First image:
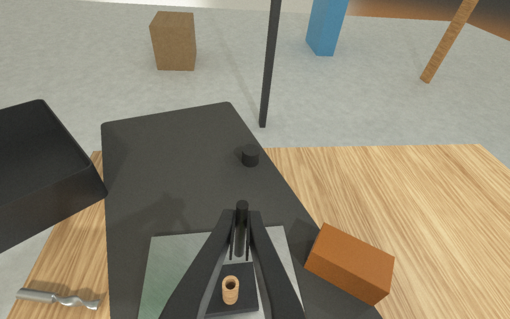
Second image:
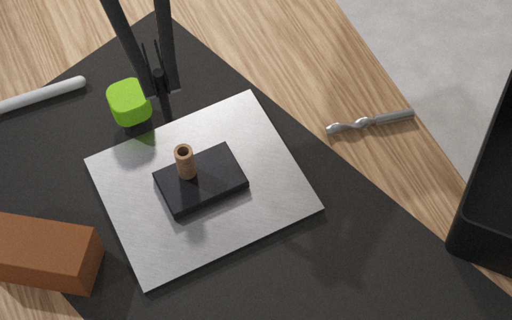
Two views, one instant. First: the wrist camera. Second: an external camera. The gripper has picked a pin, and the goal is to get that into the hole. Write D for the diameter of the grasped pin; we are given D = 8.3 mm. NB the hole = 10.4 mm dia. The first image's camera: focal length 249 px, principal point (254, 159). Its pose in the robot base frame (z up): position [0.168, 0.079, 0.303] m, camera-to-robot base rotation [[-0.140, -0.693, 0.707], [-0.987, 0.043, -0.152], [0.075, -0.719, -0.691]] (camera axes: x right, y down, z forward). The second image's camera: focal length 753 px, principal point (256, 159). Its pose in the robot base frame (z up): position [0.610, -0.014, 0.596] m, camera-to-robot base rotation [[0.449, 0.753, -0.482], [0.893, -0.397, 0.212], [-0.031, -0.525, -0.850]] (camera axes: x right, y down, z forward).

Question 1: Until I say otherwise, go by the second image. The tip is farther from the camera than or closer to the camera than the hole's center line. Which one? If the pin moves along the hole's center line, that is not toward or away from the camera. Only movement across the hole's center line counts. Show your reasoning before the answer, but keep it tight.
The second image: tip at (168, 118), hole at (183, 151)
The first image: tip at (238, 252), hole at (230, 283)
Let g be the gap along the axis, d the offset away from the second image's camera, and s the offset to the right in the second image
s ≈ -5.9 mm
In the second image it looks 28.2 mm out along the axis: 0.55 g + 0.84 d + 0.01 s = 28.2
In the first image it looks 23.2 mm out along the axis: 0.33 g - 0.93 d + 0.13 s = 23.2
Solving: g = 58.8 mm, d = -4.9 mm
Answer: closer
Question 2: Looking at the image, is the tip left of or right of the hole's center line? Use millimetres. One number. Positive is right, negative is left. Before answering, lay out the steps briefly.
Tip at (168, 118), hole at (183, 151)
Gap along the axis ≈ 58.7 mm
Pushed straight in, it lands at (177, 157)
Its miss has a component of 6.8 px left
Scale that way ≈ 1.15 px/mm
Offset = 6.8 / 1.15 = 5.9 mm
Answer: -5.9
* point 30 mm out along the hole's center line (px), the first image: (230, 271)
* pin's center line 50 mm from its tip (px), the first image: (241, 216)
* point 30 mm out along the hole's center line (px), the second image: (178, 132)
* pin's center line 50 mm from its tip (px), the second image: (160, 82)
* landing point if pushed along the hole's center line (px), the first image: (237, 279)
